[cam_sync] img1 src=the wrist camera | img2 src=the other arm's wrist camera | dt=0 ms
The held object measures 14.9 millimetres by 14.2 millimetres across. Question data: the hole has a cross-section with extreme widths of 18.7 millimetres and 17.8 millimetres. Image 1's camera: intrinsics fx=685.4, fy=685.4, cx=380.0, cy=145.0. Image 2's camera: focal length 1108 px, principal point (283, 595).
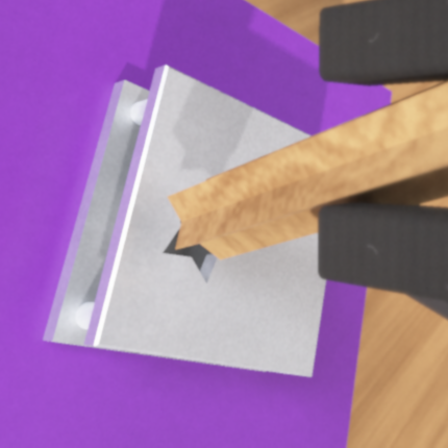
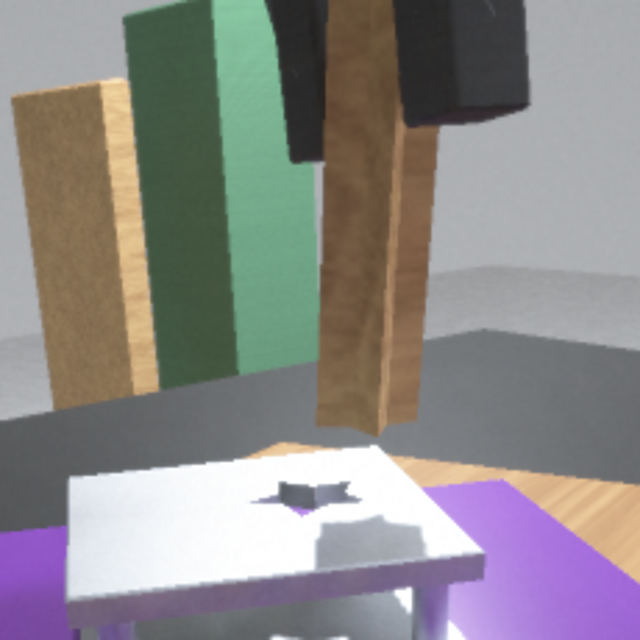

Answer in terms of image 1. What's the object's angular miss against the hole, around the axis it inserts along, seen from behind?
20 degrees counterclockwise
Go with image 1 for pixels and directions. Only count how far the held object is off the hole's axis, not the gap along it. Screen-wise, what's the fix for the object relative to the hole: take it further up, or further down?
Take it further down on the screen.
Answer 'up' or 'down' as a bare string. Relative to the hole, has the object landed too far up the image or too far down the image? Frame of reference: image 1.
up
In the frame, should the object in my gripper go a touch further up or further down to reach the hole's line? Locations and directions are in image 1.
down
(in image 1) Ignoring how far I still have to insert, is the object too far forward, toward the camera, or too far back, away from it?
It's too far forward.
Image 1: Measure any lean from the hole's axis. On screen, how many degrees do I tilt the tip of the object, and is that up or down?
8°, up
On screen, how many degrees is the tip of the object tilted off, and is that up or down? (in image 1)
8°, down
